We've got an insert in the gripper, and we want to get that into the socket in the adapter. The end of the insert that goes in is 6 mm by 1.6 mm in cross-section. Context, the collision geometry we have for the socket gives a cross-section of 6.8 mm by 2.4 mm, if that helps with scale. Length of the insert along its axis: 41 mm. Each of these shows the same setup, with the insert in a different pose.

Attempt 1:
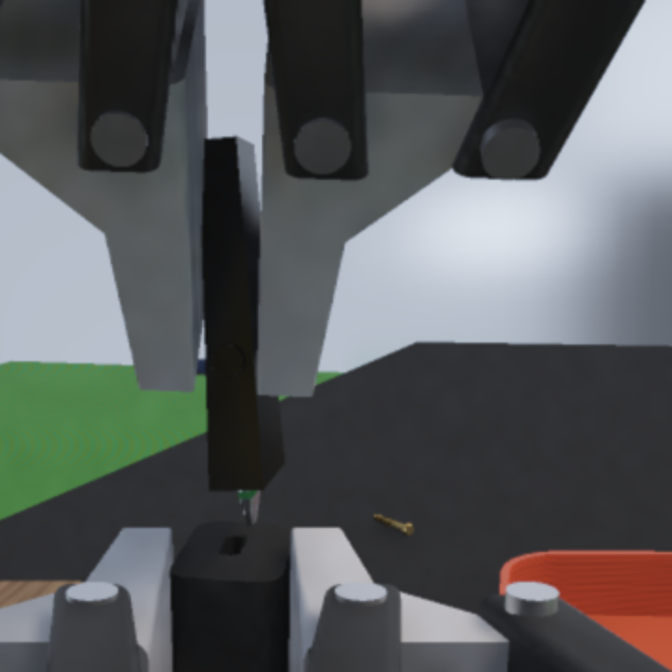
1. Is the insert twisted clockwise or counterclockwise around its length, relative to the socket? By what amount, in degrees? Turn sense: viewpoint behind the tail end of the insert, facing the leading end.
1 deg clockwise
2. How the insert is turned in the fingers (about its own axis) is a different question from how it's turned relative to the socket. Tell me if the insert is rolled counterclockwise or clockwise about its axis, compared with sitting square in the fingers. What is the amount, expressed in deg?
8 deg clockwise
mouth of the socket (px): [233, 544]
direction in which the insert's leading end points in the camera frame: [0.06, 0.96, 0.27]

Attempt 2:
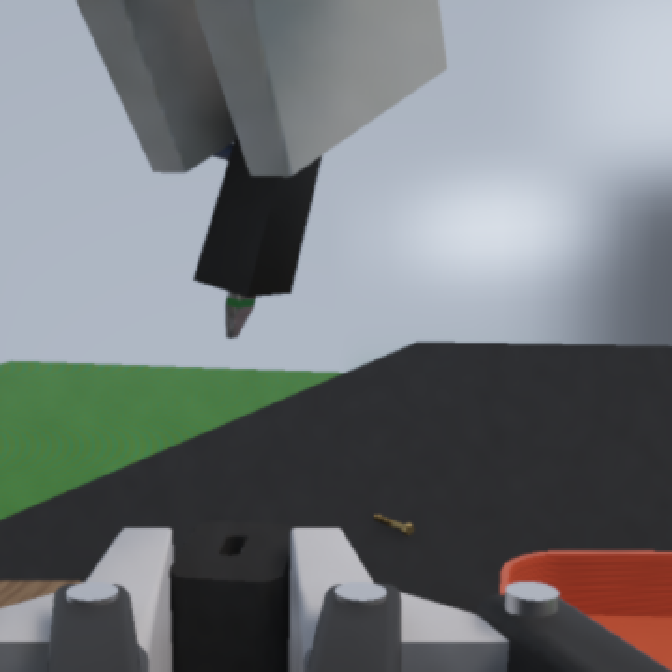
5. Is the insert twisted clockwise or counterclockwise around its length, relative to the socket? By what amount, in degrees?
11 deg clockwise
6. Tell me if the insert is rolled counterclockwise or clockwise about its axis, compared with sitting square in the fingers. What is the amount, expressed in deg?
30 deg counterclockwise
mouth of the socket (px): [233, 544]
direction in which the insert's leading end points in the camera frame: [-0.26, 0.90, 0.34]
